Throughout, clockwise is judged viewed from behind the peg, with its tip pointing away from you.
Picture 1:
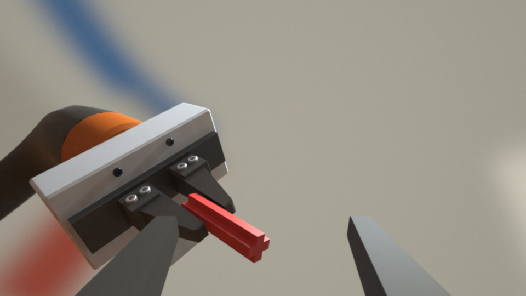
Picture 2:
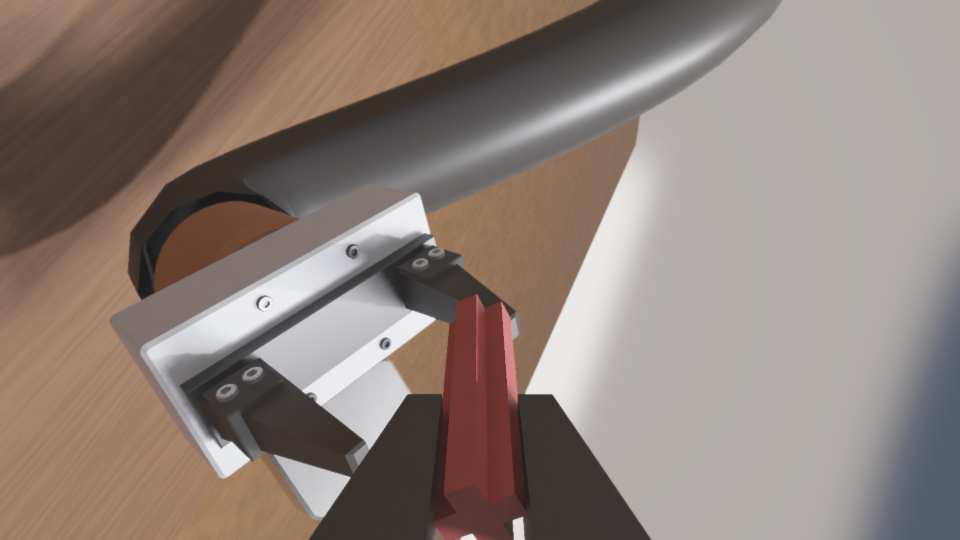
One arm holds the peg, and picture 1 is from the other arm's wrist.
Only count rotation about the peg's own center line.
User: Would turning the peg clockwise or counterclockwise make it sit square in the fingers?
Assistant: Clockwise

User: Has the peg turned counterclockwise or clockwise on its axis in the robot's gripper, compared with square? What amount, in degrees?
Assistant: 26° counterclockwise
